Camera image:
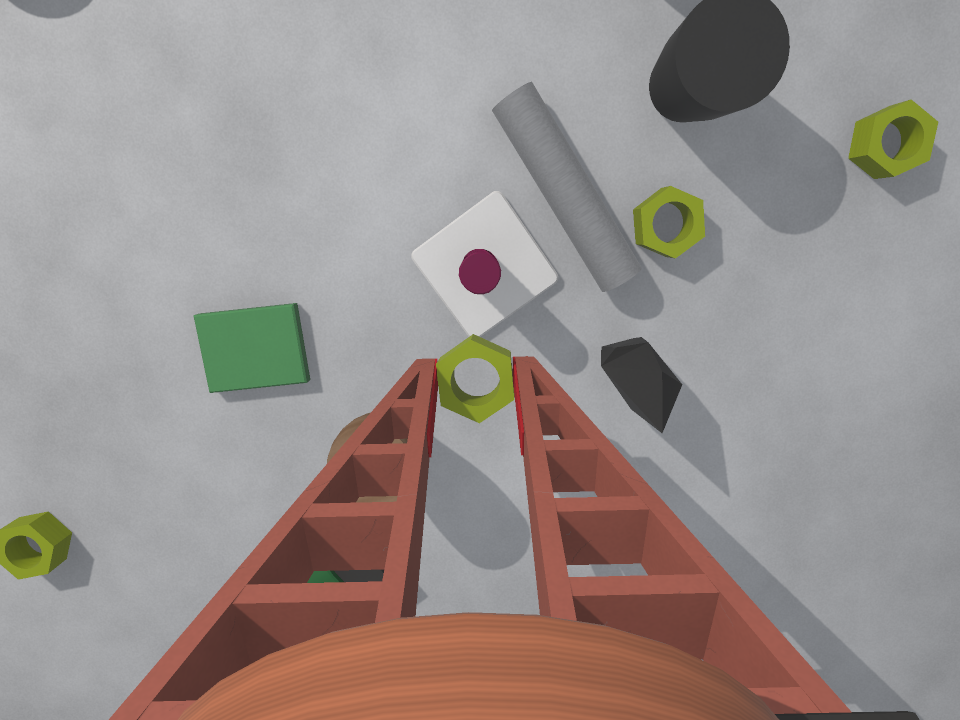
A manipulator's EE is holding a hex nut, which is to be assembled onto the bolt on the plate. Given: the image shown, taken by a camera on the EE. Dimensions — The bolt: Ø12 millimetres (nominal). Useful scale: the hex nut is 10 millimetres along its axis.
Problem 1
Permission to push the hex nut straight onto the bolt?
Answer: No. Tilt the hex nut's rear end 3.1° to the right, pivoting on its leading end. Shift the hex nut 1 mm to the right and 27 mm toward the top of the picture. Then push it straight on.
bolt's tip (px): [480, 273]
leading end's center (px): [477, 373]
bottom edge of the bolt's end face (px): [480, 294]
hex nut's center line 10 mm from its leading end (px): [475, 381]
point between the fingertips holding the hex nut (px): [475, 368]
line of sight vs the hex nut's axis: 12.8°
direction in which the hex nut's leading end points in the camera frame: [0.05, -0.19, 0.98]
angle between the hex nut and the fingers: 18.2°
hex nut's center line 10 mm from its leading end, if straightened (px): [477, 382]
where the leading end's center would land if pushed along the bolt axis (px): [477, 367]
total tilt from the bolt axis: 3.2°
